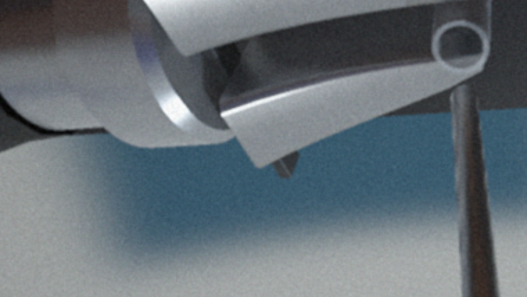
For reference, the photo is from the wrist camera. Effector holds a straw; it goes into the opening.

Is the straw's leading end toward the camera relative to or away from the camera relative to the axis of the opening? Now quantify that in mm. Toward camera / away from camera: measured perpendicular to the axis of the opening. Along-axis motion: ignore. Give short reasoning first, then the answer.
Tip at (464, 98), opening at (460, 47)
Gap along the axis ≈ 22.9 mm
Pushed straight in, it lands at (466, 48)
Its miss has a component of 0.6 px away from the camera
Scale that way ≈ 2.97 px/mm
Offset = 0.6 / 2.97 = 0.2 mm
Answer: away, 0.2 mm

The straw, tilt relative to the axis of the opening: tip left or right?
left

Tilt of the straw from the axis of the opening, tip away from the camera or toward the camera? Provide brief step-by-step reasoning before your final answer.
Tip at (464, 98)
50 mm back along its center line: (472, 189)
If it were straight, that would be at (457, 227)
The difference has a component of 34.3 px toward the camera
At about 2.84 px/mm, that's 34.3 / 2.84 = 12.1 mm
Its back end leans asin(12.1 / 50) = 14° that way, so its tip points away from the camera
Answer: away

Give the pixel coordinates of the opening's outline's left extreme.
(437, 46)

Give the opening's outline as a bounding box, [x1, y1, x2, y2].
[437, 25, 483, 68]

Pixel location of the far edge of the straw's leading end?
(463, 111)
